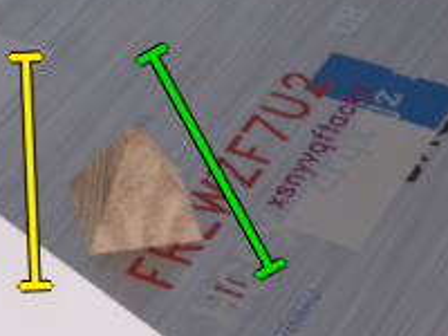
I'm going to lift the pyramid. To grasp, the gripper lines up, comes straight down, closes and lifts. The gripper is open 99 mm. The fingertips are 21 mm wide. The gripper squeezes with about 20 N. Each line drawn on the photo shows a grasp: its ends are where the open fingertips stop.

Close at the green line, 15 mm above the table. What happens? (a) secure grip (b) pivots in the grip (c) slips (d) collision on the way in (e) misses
e
